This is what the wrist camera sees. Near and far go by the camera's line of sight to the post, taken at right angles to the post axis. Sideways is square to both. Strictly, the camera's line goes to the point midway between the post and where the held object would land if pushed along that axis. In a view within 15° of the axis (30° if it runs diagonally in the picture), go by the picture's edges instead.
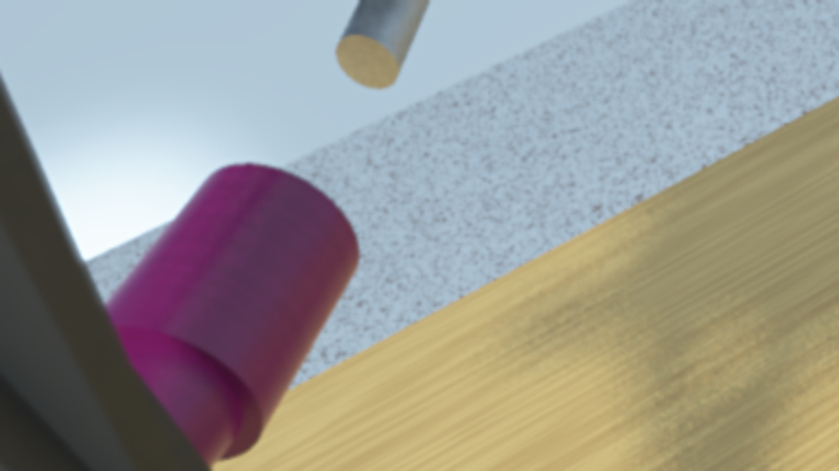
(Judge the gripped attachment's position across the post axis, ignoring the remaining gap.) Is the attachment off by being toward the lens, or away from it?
Away from the lens, 3.1 mm.
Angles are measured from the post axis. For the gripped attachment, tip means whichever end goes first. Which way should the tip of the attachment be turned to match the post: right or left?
Left
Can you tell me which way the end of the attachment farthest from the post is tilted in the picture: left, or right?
Left
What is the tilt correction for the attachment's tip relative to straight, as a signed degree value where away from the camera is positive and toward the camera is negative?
-4°
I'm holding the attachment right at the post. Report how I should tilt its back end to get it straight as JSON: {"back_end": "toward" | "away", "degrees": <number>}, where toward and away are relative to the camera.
{"back_end": "away", "degrees": 4}
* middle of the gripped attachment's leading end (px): (281, 229)
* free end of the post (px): (367, 62)
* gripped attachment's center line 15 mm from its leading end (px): (211, 332)
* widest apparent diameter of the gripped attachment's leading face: 177 px
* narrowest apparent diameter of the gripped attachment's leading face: 110 px
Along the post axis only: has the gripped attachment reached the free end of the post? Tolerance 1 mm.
no
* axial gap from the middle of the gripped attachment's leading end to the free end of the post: 23.1 mm
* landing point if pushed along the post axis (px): (351, 82)
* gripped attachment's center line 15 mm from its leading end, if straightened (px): (225, 348)
